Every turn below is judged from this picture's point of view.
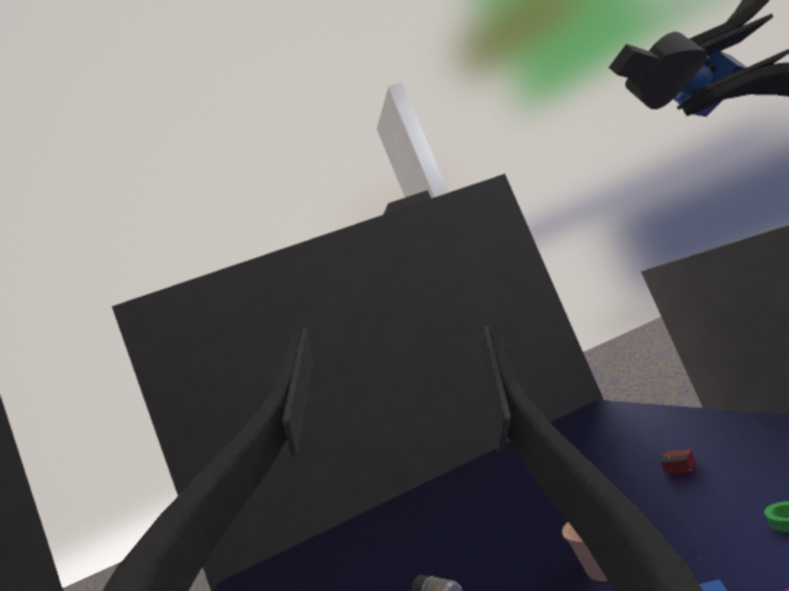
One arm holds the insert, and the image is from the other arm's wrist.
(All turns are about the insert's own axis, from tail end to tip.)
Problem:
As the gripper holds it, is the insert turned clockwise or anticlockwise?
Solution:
Anticlockwise
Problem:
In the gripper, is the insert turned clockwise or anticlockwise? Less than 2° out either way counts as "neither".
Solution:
Anticlockwise
